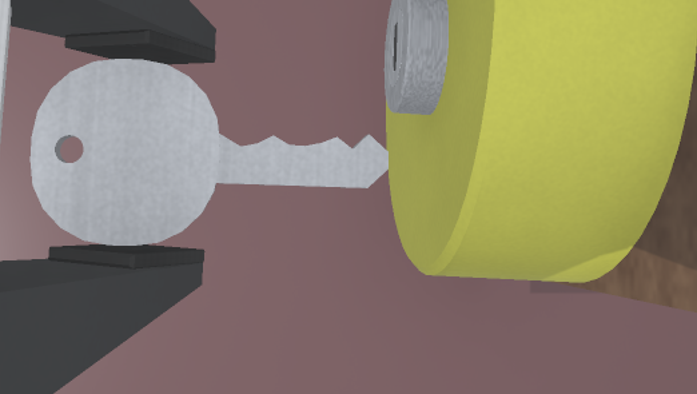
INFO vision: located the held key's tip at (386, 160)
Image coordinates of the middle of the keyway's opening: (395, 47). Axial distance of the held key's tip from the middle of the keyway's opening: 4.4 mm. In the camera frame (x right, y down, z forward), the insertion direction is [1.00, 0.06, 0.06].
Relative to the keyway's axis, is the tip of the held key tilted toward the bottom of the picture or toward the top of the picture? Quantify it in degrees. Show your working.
Tip at (386, 160)
50 mm back along its center line: (43, 148)
If it were straight, that would be at (45, 141)
The difference has a component of 7.0 px toward the bottom of the picture
At about 6.92 px/mm, that's 7.0 / 6.92 = 1.0 mm
Its tail end leans asin(1.0 / 50) = 1° that way, so its tip points toward the top of the picture
Answer: 1 deg up
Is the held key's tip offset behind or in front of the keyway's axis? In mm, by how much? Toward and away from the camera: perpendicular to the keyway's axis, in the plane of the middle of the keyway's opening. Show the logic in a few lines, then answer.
Tip at (386, 160), keyway at (395, 47)
Gap along the axis ≈ 4.4 mm
Pushed straight in, it lands at (415, 162)
Its miss has a component of 27.4 px toward the viewer
Scale that way ≈ 1.18 px/mm
Offset = 27.4 / 1.18 = 23.2 mm
Answer: 23.2 mm in front
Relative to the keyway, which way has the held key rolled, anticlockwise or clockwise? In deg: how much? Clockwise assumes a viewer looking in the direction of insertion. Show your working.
Across its tip, its midline runs from (386, 169) to (387, 152)
Matched to the keyway, that would run from (386, 169) to (386, 152)
So it's rolled about 2° clockwise
Answer: 2 deg clockwise
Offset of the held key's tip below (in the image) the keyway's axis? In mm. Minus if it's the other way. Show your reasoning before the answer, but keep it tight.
Tip at (386, 160), keyway at (395, 47)
Gap along the axis ≈ 4.4 mm
Pushed straight in, it lands at (415, 162)
Its miss has a component of 113.1 px toward the bottom of the picture
Scale that way ≈ 6.14 px/mm
Offset = 113.1 / 6.14 = 18.4 mm
Answer: 18.4
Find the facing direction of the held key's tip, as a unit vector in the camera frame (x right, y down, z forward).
[1.00, 0.04, 0.07]
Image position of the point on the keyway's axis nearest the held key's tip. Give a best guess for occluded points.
(371, 45)
